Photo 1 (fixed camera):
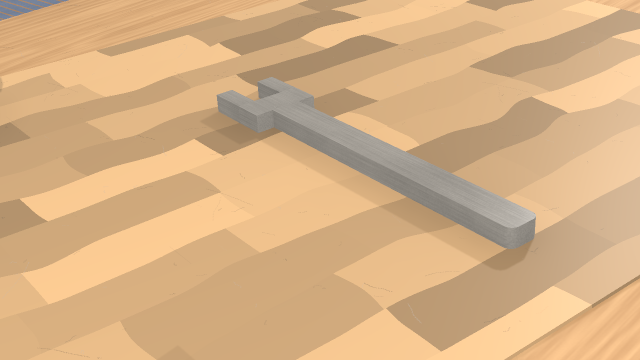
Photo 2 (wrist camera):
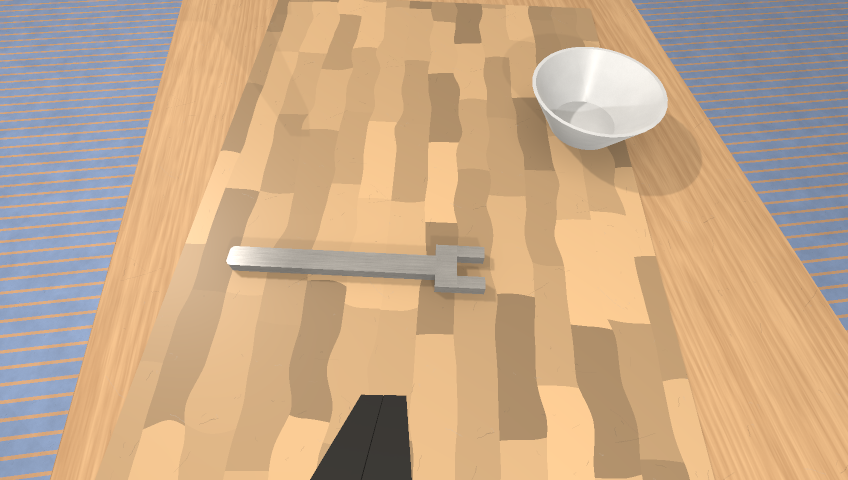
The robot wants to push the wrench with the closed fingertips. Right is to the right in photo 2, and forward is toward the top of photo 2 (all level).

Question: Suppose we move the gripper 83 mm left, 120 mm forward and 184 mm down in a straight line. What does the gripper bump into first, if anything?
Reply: The table
